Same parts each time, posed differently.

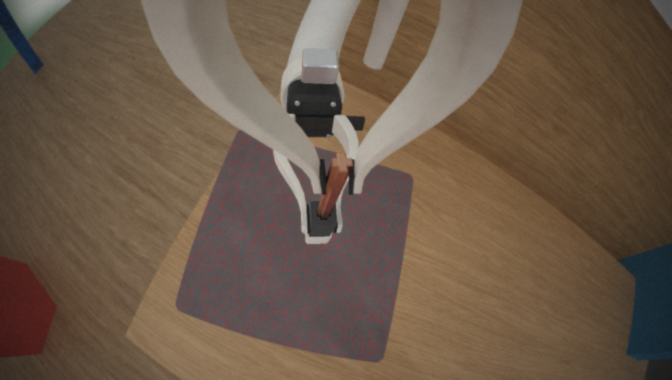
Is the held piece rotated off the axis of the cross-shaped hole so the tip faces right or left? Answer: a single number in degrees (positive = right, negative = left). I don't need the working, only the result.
0
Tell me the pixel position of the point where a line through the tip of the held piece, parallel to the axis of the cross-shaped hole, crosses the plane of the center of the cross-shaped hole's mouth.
(323, 212)
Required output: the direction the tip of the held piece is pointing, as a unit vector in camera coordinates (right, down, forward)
[-0.14, 0.34, 0.93]
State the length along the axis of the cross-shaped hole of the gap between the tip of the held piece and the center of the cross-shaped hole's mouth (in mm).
0.3 mm

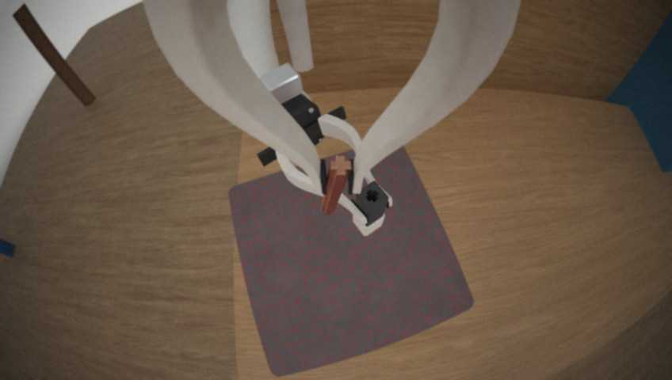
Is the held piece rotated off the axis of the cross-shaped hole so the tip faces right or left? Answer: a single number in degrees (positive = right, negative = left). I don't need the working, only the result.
-8
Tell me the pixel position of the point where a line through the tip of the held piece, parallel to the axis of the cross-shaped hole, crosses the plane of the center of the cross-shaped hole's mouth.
(328, 210)
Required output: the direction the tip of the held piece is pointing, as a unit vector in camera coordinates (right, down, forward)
[-0.10, 0.29, 0.95]
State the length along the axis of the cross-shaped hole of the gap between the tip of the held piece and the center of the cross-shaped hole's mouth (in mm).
3.2 mm

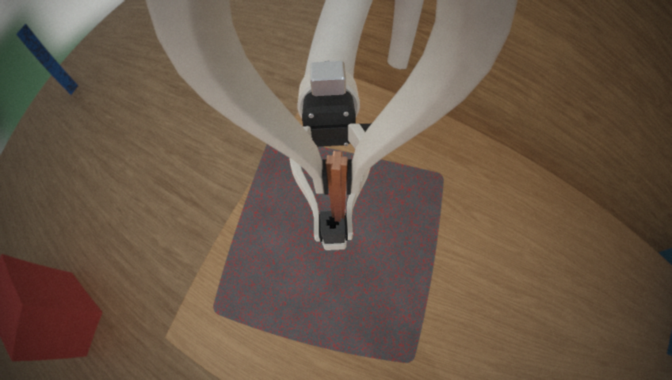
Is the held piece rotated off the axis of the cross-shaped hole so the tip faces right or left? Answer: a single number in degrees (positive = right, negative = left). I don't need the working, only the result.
0
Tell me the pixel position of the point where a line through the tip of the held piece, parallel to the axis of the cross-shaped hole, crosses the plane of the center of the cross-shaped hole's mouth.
(338, 220)
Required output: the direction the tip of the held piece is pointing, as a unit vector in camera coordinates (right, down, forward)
[0.02, 0.37, 0.93]
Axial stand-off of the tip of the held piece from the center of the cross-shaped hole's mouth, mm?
Hard to tell from nearly end-on: probably 6 to 26 mm. A side view would help.

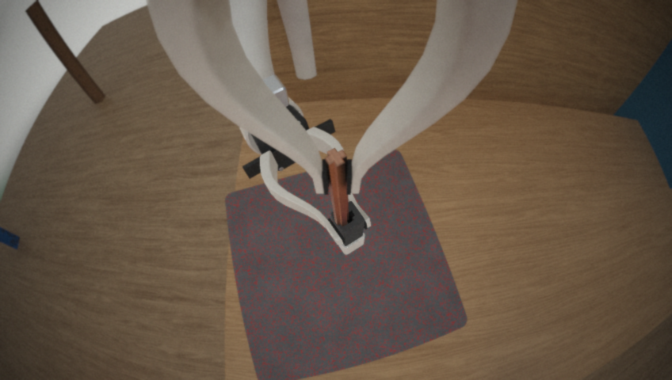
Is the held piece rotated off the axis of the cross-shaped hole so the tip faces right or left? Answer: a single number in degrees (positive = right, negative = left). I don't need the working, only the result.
-1
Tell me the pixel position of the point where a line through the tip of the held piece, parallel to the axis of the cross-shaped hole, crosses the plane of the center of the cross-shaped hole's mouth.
(341, 221)
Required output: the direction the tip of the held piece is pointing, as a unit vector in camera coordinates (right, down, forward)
[0.05, 0.43, 0.90]
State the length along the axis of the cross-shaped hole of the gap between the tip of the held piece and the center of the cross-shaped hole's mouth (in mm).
1.1 mm
